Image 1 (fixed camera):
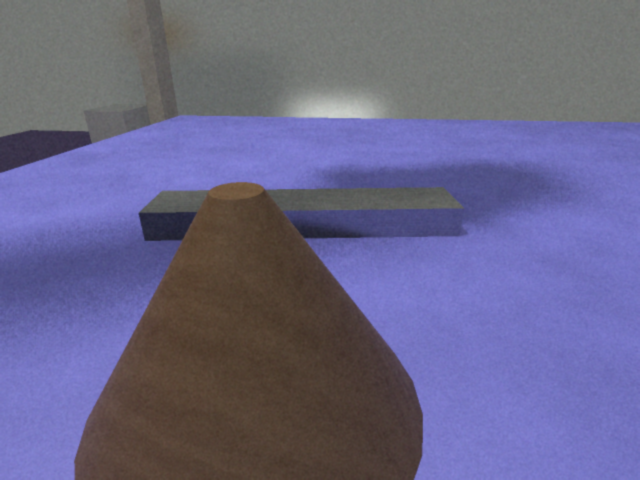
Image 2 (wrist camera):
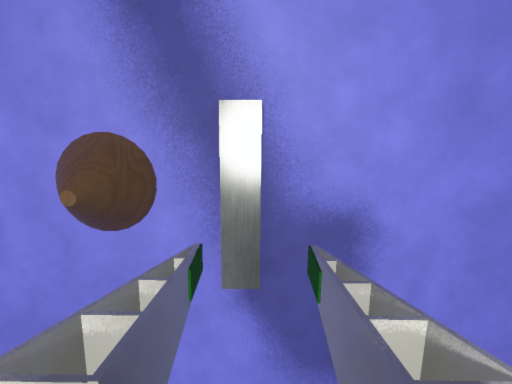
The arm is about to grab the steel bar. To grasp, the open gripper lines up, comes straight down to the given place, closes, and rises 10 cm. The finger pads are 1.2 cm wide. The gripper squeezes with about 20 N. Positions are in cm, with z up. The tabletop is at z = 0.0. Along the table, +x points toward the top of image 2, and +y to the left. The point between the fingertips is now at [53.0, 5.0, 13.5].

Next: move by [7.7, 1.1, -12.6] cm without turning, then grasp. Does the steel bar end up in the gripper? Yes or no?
No
